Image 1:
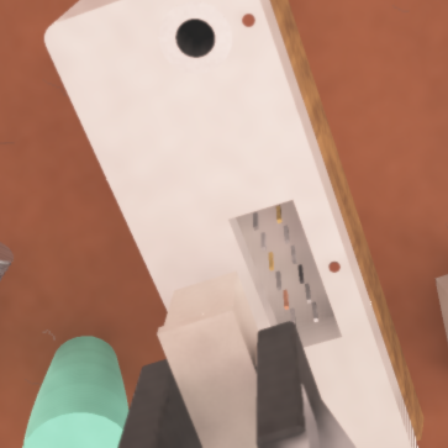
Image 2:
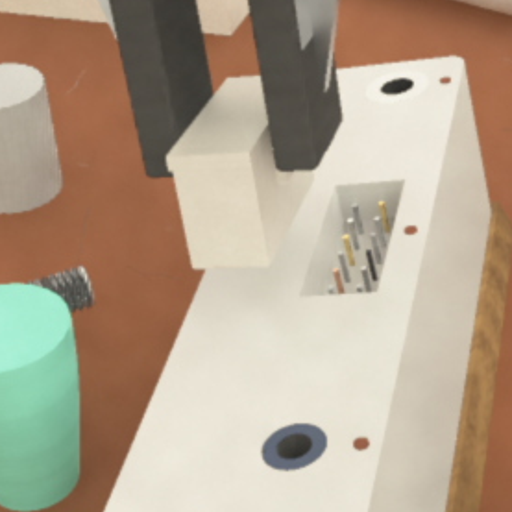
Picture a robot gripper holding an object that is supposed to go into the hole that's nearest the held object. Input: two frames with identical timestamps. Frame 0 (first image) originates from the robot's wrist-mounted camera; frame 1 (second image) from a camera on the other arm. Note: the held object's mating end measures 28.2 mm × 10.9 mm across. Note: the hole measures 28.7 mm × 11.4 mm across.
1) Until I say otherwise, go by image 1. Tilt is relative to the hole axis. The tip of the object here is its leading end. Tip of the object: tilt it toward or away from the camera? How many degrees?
Toward, 9°

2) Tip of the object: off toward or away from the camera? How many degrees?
Away, 9°

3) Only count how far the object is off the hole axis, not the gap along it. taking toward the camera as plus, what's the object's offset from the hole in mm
-10 mm

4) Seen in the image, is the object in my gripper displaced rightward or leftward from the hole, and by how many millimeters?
Leftward, 9 mm
